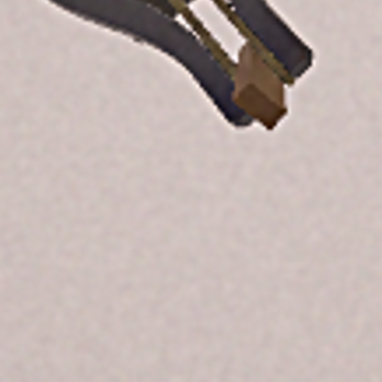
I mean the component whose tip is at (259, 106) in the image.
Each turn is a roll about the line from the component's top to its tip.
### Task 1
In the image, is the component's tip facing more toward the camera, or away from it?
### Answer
toward
